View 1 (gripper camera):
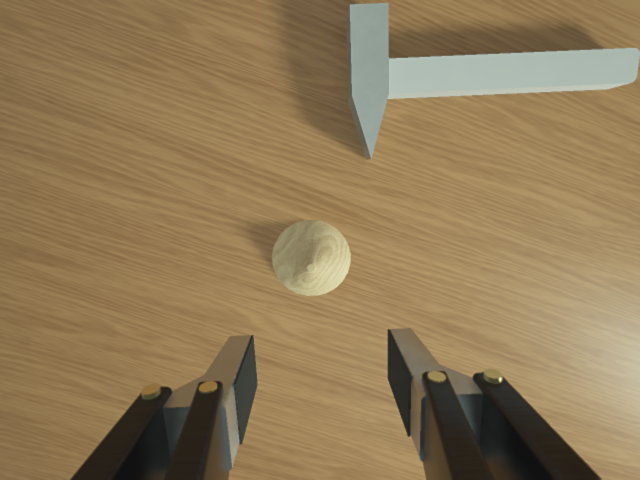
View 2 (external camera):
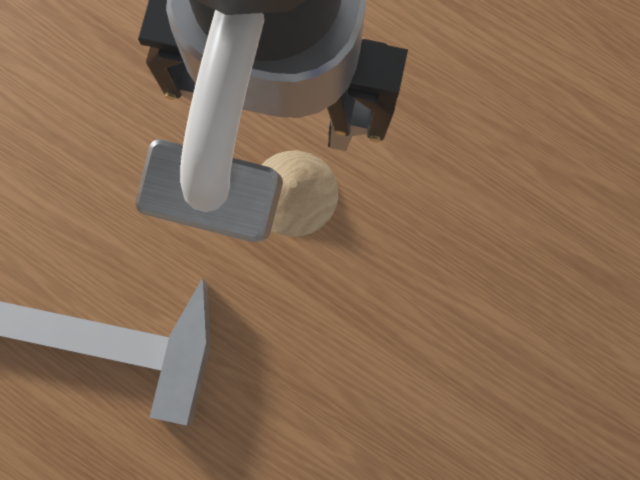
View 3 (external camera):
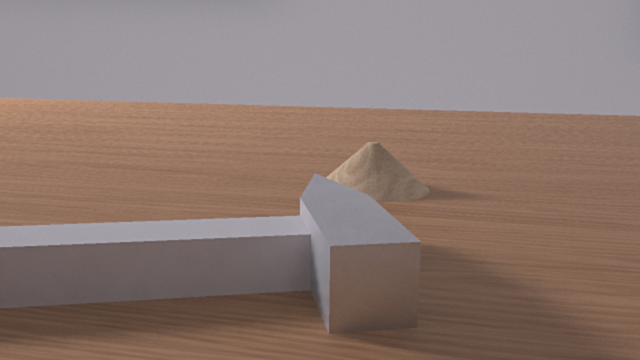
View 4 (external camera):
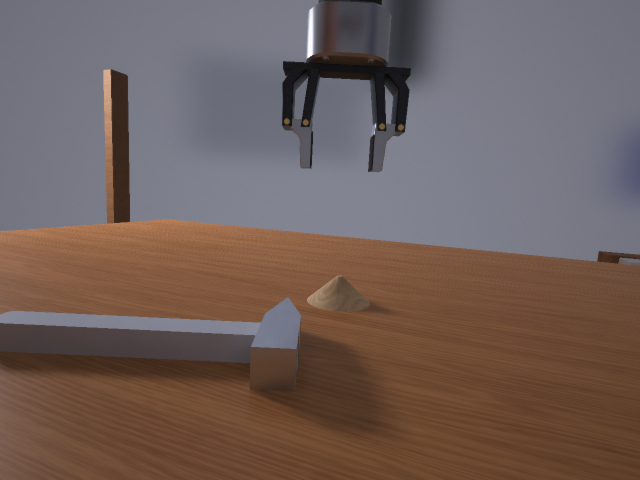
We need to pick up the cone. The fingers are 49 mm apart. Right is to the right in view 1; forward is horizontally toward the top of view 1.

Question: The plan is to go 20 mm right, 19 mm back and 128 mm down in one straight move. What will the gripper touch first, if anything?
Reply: The cone
